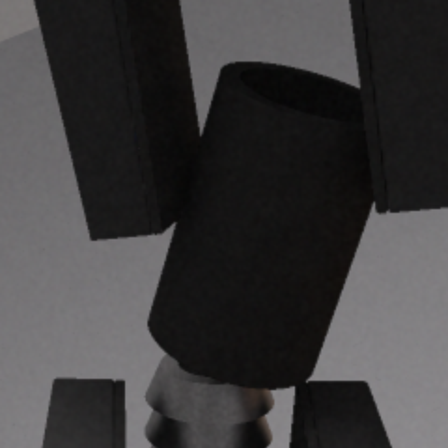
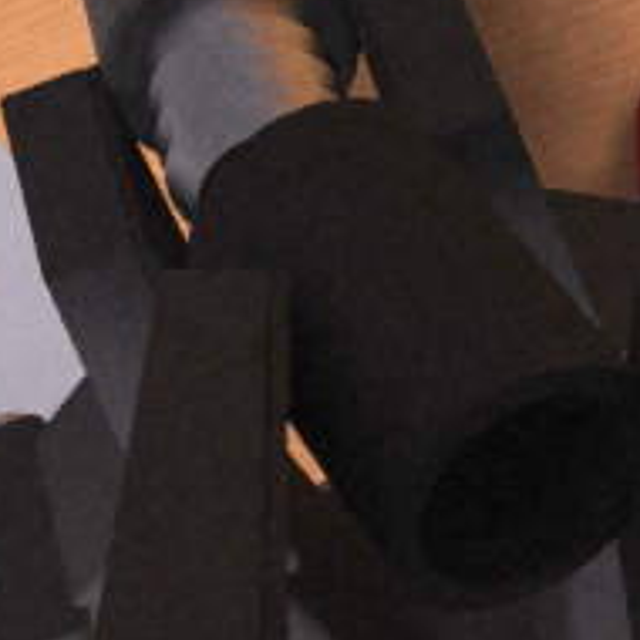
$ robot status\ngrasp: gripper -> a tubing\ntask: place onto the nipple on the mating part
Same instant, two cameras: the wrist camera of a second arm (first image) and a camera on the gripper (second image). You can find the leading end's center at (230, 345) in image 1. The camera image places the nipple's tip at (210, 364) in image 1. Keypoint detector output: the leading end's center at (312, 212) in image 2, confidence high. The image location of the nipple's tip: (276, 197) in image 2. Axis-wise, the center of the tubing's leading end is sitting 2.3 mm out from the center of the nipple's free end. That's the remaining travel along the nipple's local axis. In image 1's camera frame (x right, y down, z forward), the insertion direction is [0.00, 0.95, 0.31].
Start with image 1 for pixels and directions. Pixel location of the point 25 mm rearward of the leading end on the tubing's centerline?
(303, 116)
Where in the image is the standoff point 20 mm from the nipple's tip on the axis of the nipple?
(218, 174)
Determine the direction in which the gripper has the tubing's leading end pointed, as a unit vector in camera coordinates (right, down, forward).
[-0.22, 0.88, 0.41]
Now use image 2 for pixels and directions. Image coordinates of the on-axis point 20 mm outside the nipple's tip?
(342, 401)
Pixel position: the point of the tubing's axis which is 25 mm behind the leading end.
(510, 466)
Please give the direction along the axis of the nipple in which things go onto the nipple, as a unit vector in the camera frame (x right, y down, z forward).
[-0.16, -0.56, 0.82]
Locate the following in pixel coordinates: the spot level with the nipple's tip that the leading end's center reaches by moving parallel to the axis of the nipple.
(305, 191)
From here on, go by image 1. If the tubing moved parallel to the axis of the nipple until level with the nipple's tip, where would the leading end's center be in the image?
(229, 366)
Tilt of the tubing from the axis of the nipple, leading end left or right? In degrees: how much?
Left, 14°
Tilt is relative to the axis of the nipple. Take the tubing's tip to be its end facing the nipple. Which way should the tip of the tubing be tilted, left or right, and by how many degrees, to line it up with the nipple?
Right, 14 degrees
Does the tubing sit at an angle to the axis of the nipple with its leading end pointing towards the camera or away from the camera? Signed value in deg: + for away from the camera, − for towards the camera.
5
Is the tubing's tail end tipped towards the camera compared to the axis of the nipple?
Yes
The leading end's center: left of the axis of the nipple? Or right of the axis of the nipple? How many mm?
Right, 2 mm
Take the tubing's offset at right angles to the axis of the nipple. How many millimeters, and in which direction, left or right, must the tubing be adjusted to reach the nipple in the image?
2 mm, left
